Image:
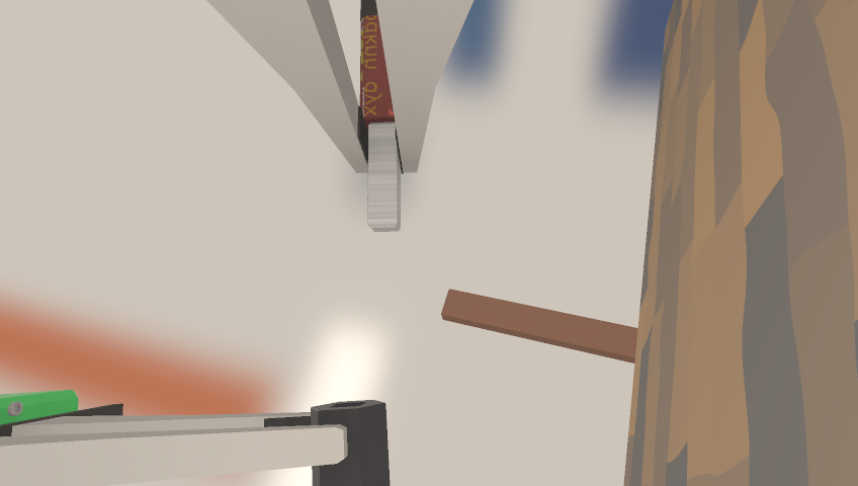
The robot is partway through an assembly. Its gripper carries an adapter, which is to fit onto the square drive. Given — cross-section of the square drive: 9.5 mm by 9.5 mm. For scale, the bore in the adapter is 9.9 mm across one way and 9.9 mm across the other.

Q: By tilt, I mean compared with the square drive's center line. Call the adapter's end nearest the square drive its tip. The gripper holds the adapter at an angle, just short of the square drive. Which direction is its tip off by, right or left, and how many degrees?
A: Left, 3 degrees

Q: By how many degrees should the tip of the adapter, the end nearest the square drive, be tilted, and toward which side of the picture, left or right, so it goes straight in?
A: 3° to the right

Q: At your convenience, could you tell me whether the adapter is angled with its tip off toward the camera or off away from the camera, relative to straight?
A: Away

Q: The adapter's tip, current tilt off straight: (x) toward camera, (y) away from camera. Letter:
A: y

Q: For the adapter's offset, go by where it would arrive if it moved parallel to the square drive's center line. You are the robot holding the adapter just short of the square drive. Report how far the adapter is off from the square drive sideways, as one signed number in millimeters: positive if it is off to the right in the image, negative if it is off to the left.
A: -10.7 mm

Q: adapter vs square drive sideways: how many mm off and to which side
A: 10.7 mm, left
